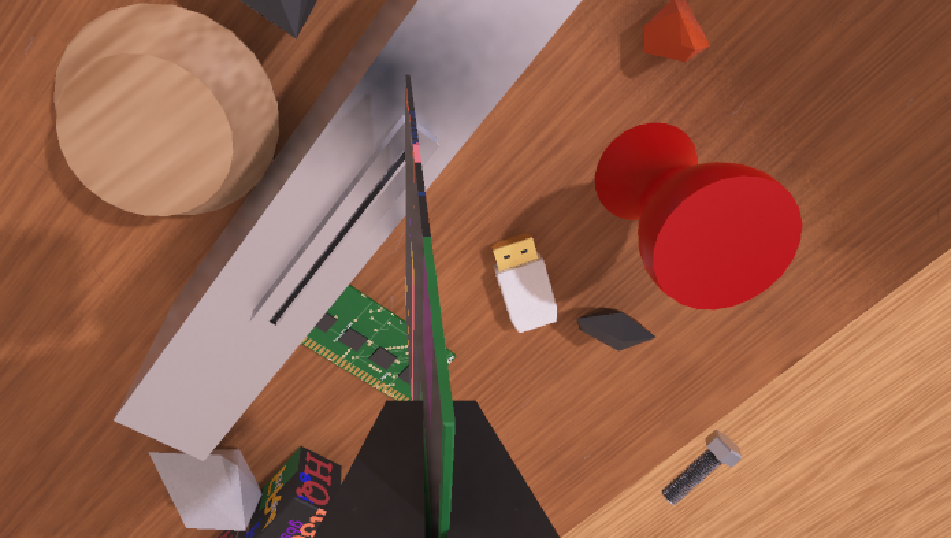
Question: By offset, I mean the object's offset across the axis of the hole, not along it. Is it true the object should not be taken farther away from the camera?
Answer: No
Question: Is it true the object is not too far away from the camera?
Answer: Yes
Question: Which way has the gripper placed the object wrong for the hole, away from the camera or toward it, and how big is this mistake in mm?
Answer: Toward the camera, 12 mm.
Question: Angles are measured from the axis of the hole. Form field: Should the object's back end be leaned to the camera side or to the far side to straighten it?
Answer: The back end should be leaned 4° to the camera side.
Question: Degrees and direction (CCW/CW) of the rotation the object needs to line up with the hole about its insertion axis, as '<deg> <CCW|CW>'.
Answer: 37 CW
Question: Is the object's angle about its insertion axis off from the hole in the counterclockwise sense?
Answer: Yes.
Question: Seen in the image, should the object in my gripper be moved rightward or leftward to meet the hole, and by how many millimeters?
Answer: Leftward, 15 mm
